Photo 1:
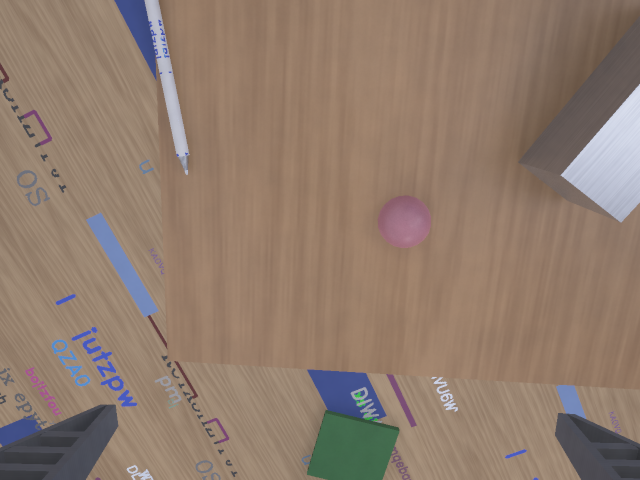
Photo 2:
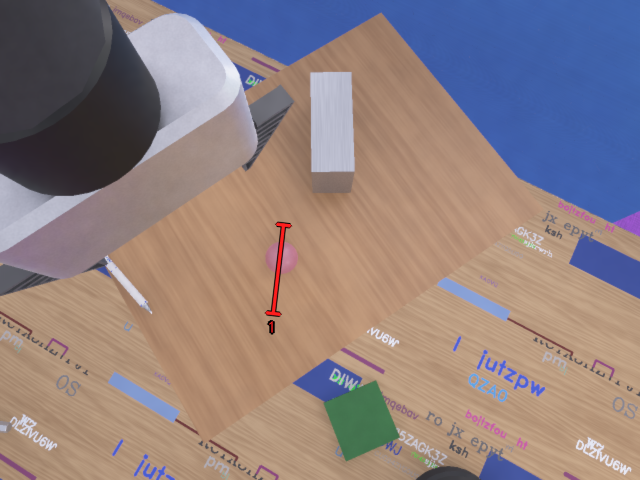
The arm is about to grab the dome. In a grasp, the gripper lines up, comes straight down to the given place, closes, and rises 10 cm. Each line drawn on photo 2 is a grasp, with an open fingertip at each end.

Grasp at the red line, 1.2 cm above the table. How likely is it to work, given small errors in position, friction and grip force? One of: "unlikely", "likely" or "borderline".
unlikely
